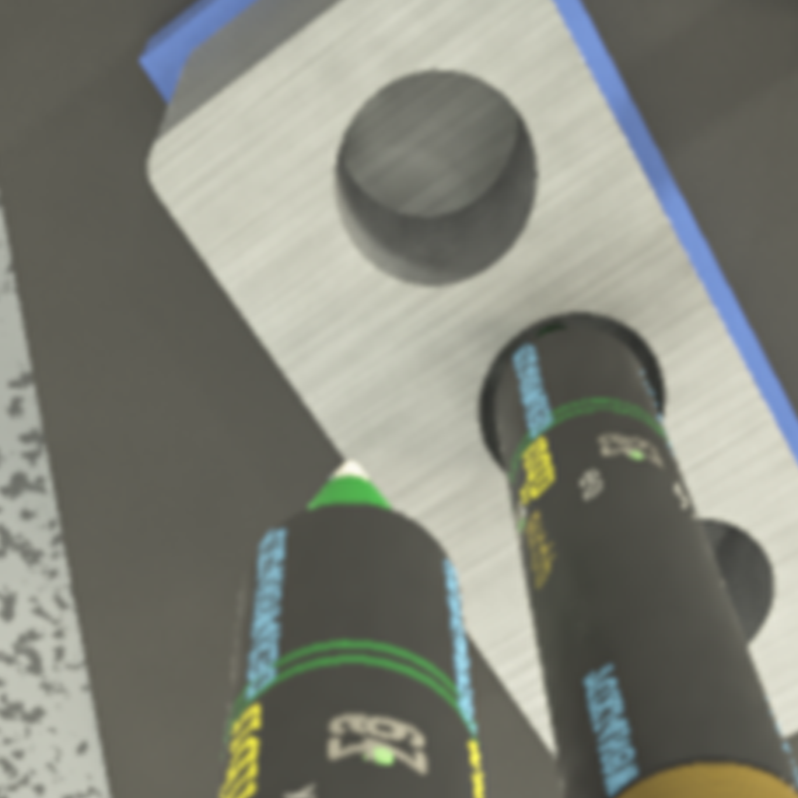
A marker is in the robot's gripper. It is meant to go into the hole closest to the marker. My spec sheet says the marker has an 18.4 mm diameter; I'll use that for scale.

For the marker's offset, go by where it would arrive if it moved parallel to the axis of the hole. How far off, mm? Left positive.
10.7 mm
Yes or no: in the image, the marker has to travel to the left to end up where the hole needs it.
No
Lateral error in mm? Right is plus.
-10.7 mm
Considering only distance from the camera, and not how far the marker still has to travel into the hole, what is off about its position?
It is too far from the camera
